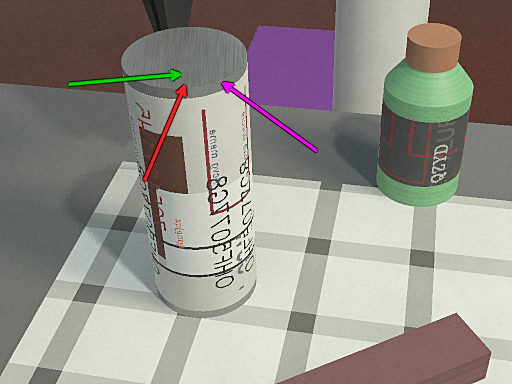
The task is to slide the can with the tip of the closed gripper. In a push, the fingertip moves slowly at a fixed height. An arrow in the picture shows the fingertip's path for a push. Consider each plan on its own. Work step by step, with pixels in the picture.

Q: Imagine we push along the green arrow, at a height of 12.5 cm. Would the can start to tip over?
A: Center of mass: (196, 180)
Path: (69, 84) to (179, 74)
The push is 12.5 cm up, and the edge of the base is 2.6 cm past the center of mass.
Tipping takes table friction over about 0.2, and most tables have more.
Answer: Yes

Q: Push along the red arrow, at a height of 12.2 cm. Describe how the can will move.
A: Center of mass: (196, 180)
Path: (144, 179) to (184, 86)
The push is 12.2 cm up, and the edge of the base is 2.6 cm past the center of mass.
Tipping takes table friction over about 0.2, and most tables have more.
Answer: It starts to tip over.
